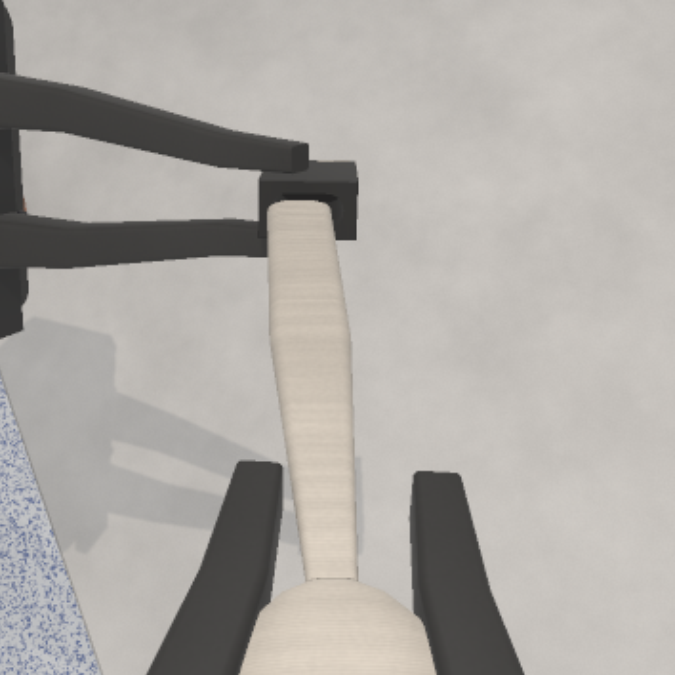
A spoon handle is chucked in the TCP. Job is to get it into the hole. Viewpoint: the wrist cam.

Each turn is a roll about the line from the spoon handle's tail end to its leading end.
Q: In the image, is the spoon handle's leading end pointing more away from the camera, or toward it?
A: Away
